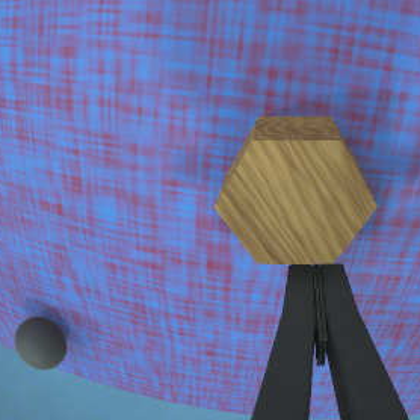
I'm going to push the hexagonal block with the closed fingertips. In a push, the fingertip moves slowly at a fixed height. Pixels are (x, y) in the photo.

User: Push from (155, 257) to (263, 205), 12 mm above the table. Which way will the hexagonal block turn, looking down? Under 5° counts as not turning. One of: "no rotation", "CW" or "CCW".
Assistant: no rotation
